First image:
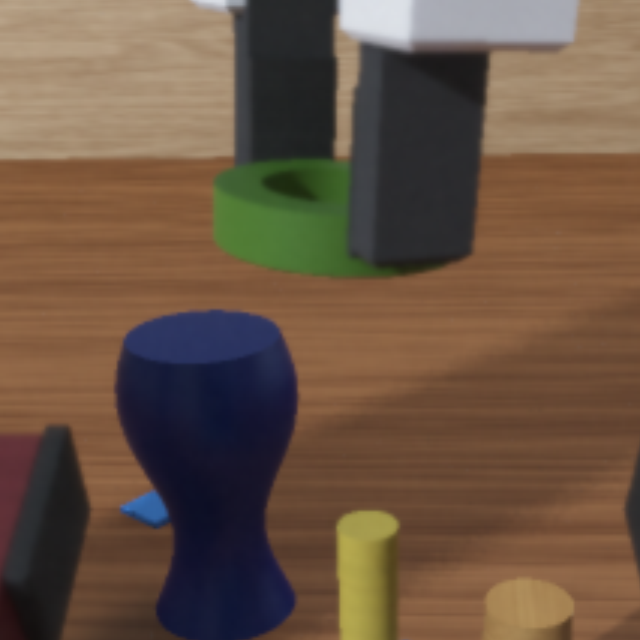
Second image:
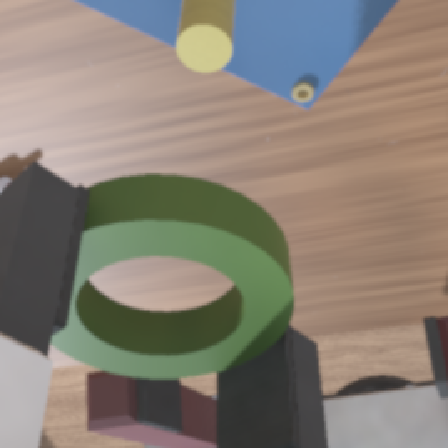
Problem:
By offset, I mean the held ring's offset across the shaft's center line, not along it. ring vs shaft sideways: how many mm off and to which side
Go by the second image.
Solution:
2.6 mm, left
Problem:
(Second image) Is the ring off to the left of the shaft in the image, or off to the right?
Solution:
It's off to the left.
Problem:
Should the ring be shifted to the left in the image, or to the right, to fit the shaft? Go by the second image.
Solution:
It should be shifted to the right.
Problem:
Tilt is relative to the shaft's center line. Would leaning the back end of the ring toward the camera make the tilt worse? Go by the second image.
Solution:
Yes
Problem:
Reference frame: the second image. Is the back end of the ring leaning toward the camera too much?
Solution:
Yes
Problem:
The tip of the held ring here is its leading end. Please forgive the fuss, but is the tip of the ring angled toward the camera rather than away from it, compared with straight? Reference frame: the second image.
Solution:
No
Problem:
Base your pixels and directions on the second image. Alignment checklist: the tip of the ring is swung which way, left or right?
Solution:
left
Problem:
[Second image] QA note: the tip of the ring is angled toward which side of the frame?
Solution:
Left
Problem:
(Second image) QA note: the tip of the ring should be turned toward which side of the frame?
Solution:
Right
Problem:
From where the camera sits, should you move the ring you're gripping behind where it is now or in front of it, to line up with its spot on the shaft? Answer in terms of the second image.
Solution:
In front
